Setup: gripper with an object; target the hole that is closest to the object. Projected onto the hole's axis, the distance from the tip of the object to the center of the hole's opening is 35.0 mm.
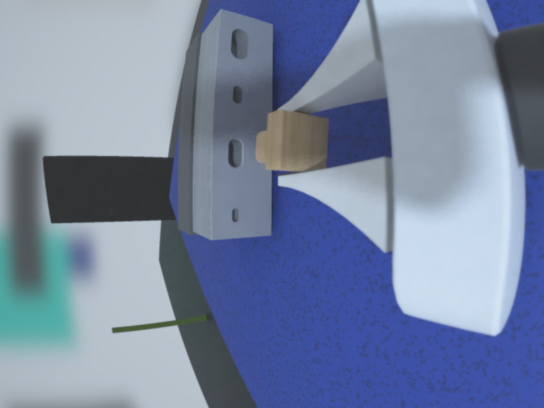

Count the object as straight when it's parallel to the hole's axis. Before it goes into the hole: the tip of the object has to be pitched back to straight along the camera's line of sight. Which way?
Toward the lens

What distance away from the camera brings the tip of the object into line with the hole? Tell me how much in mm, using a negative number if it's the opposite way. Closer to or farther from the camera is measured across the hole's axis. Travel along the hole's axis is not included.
-2.8

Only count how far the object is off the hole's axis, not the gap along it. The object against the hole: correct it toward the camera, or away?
toward the camera

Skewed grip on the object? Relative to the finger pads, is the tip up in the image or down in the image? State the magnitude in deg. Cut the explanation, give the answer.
Up, 7°
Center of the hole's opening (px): [235, 153]
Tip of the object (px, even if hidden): [262, 147]
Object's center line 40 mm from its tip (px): [295, 143]
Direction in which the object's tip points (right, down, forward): [-0.46, -0.13, 0.88]
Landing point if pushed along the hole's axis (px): [239, 153]
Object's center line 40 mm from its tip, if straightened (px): [301, 137]
